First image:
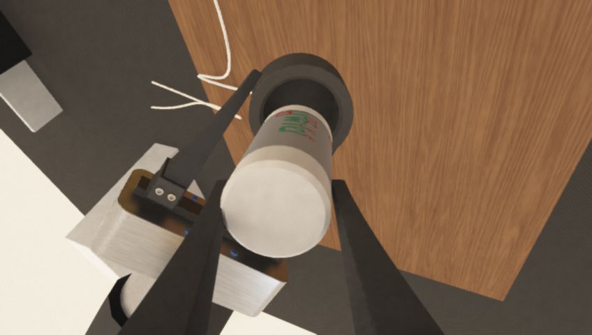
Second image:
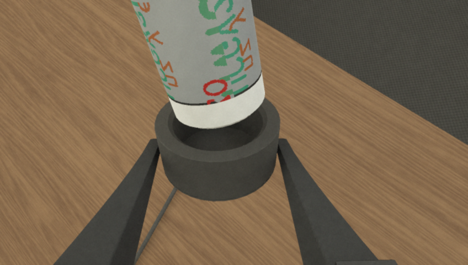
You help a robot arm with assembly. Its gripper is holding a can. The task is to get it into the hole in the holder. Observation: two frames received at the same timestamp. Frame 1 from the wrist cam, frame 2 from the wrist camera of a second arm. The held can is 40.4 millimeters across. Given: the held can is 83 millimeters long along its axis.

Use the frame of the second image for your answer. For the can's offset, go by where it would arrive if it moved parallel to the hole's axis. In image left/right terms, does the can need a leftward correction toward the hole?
Yes

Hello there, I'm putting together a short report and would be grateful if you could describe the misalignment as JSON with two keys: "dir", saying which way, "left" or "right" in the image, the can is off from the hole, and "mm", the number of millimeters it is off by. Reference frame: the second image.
{"dir": "right", "mm": 1.5}

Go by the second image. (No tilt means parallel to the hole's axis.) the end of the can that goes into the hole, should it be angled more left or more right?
left

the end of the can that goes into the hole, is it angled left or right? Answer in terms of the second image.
right

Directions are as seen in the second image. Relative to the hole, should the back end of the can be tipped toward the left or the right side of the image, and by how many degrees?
Toward the right side, 11 degrees

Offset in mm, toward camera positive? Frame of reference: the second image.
8.1 mm

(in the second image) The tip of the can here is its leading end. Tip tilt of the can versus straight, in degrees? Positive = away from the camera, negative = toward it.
-2°

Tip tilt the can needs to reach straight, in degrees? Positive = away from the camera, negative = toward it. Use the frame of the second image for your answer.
+2°
